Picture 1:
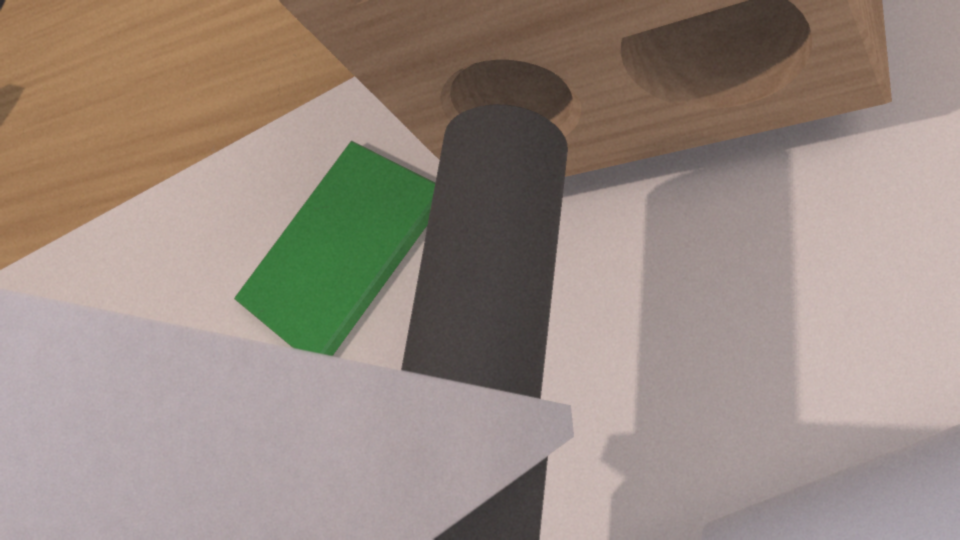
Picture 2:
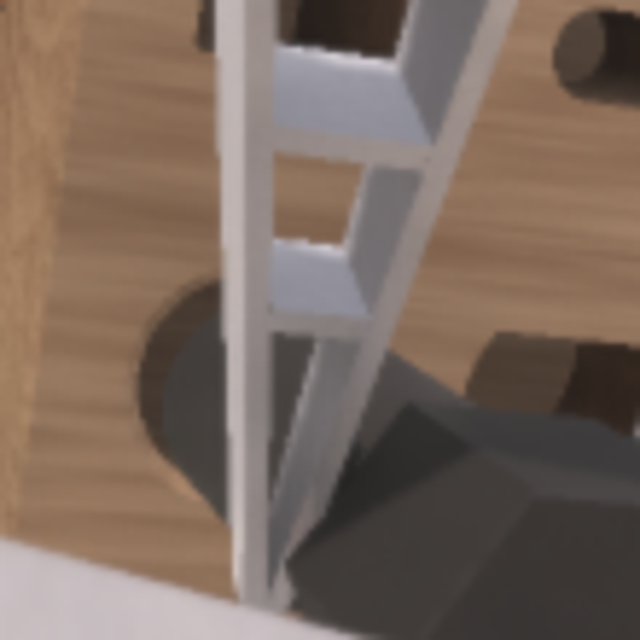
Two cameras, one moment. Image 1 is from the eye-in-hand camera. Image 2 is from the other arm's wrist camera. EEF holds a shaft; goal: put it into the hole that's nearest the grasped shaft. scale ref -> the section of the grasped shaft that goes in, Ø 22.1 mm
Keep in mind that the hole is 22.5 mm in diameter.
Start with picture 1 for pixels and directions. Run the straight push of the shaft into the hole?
Yes. It's lined up and straight, so slide it straight in.
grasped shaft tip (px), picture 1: [506, 139]
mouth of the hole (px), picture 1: [510, 106]
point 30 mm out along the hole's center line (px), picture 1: [491, 249]
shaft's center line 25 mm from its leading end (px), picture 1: [488, 262]
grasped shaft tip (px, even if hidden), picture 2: [269, 404]
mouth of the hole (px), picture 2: [249, 387]
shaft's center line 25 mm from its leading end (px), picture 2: [342, 466]
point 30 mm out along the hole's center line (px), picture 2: [335, 461]
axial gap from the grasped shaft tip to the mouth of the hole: 7.4 mm
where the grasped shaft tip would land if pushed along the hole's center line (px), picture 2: [249, 387]
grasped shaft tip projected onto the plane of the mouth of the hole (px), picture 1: [510, 106]
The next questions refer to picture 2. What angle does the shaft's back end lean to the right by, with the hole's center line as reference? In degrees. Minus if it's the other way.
0
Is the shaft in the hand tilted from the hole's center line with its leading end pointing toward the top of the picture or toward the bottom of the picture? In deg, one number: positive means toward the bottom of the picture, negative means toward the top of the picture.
0
